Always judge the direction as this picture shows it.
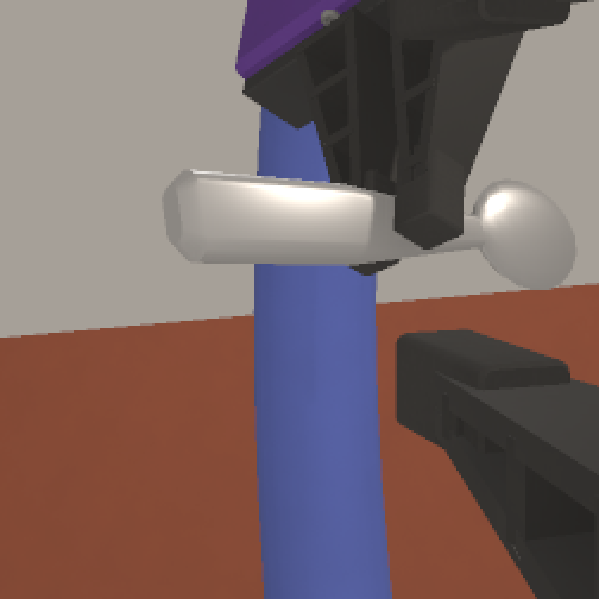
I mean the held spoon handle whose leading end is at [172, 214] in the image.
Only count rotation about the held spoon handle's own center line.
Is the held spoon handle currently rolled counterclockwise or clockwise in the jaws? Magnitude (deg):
Clockwise, 4 degrees

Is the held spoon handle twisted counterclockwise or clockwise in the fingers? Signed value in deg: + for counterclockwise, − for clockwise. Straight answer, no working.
-4
